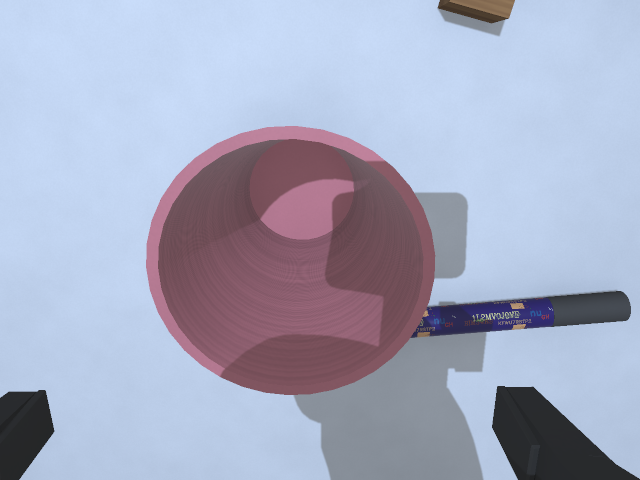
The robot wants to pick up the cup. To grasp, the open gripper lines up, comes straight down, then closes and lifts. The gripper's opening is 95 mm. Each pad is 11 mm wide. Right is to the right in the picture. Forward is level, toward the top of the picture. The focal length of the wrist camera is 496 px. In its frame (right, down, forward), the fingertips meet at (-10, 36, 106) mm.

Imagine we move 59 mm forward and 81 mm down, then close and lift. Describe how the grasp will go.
It slips out as the fingers close.

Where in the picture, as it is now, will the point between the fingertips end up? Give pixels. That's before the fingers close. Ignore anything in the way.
(287, 103)

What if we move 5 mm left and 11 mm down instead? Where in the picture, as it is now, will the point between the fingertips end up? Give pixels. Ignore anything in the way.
(256, 379)

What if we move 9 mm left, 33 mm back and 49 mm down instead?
(261, 397)

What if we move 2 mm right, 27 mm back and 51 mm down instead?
(295, 379)

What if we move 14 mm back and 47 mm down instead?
(286, 349)

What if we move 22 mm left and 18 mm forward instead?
(164, 335)

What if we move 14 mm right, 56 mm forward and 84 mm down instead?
(329, 111)

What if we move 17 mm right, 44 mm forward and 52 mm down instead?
(343, 161)

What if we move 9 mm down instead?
(276, 383)
